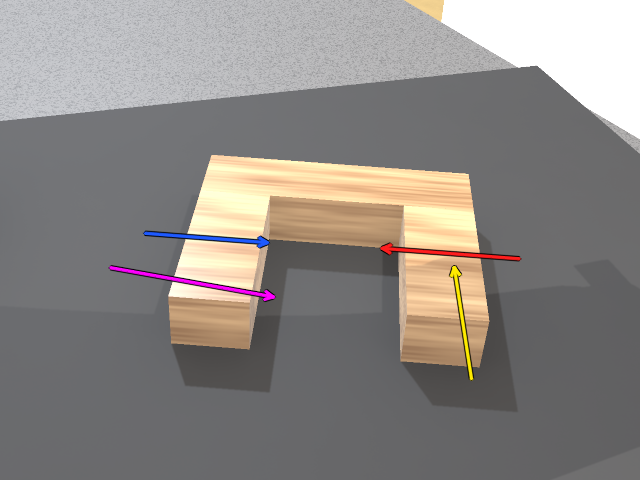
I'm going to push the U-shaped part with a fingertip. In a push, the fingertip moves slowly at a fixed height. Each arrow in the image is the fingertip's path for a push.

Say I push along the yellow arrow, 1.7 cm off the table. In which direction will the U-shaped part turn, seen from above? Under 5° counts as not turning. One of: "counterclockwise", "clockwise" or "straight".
counterclockwise
